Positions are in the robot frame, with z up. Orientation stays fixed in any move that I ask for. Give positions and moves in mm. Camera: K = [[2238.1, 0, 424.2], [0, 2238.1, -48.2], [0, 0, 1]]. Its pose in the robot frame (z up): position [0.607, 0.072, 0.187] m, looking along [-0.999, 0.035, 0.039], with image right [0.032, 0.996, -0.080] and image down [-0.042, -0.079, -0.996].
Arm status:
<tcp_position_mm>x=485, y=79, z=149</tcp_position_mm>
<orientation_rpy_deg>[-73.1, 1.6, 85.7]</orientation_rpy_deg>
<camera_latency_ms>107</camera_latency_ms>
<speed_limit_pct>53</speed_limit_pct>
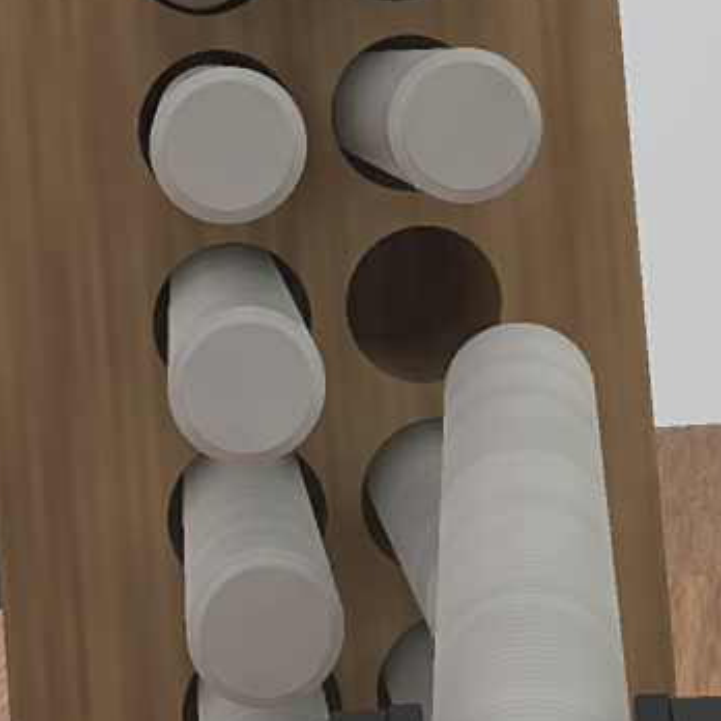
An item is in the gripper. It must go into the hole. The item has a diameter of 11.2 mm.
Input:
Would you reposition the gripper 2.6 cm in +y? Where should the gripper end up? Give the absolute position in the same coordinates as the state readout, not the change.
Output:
x=485, y=105, z=149

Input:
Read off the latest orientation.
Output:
[-73.1, 1.6, 85.7]
